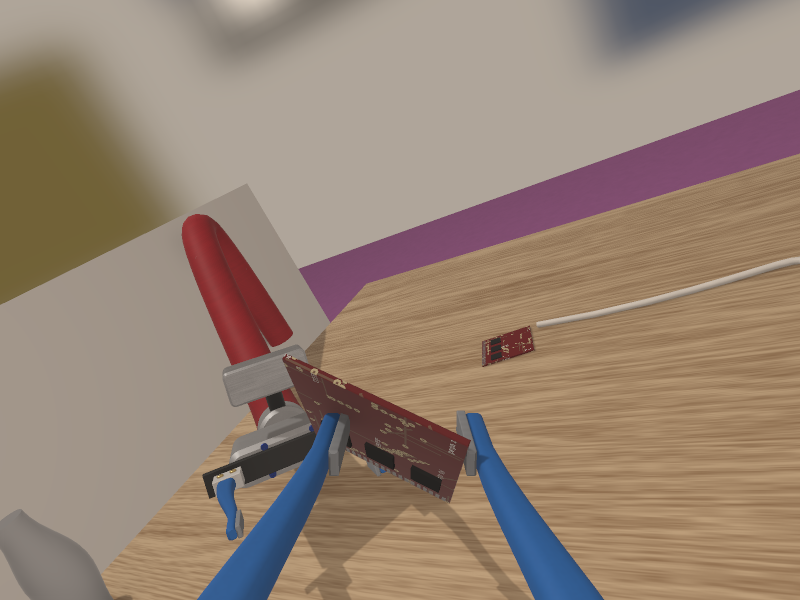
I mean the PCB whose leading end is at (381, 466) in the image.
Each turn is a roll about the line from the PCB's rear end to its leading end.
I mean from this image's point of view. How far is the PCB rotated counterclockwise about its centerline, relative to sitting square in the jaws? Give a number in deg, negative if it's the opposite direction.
-26
